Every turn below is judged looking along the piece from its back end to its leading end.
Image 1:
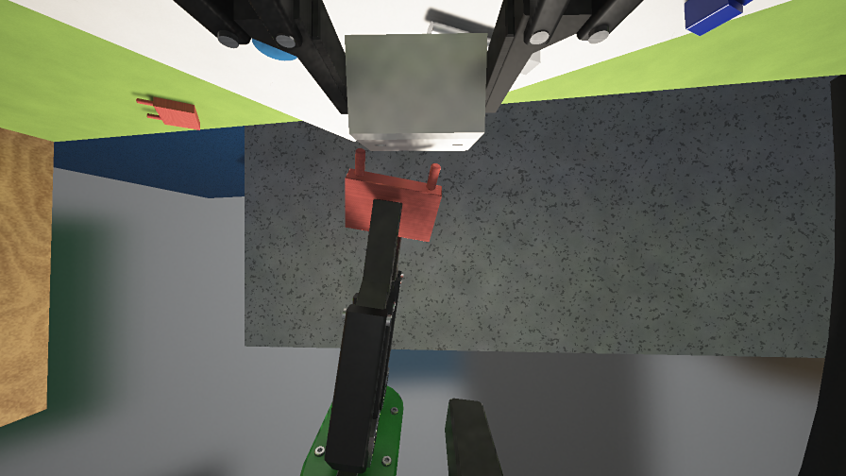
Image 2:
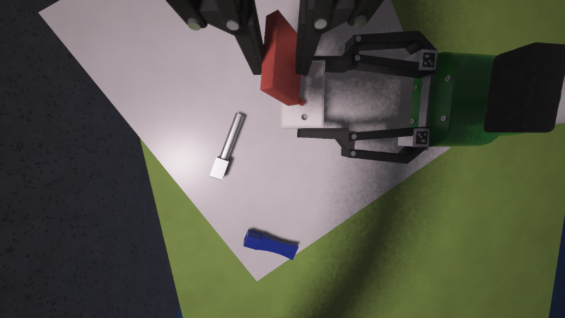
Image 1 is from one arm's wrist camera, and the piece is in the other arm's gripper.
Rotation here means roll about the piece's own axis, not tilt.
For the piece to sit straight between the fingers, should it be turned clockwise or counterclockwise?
counterclockwise
